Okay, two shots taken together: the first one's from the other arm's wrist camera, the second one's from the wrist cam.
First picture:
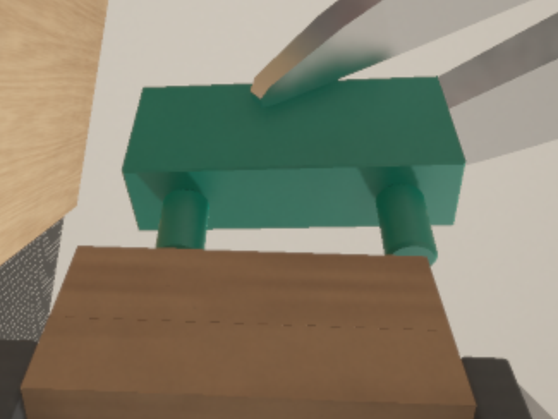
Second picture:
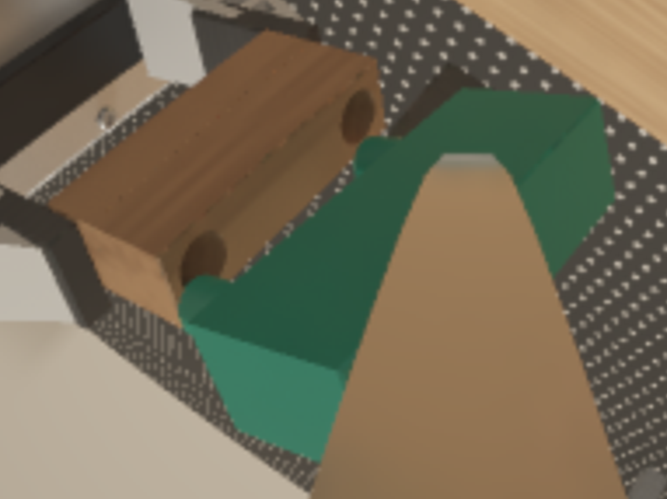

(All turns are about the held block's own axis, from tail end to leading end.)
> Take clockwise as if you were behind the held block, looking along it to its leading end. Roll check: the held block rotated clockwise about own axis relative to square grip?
No
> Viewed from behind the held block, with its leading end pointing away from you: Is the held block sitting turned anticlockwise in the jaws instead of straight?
Yes
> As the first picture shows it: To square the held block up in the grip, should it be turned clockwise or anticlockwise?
Anticlockwise
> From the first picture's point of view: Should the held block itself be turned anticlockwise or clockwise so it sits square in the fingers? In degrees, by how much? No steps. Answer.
6 deg anticlockwise
